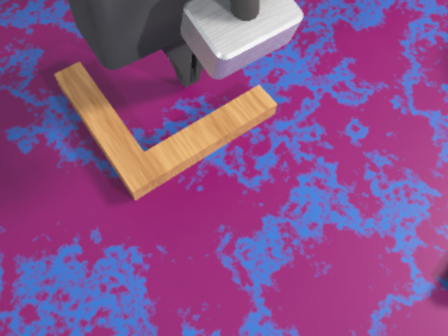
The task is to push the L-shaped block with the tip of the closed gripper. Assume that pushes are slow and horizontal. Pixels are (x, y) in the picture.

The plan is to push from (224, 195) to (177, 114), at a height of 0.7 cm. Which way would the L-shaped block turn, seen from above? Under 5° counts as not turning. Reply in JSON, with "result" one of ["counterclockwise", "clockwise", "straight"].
{"result": "counterclockwise"}
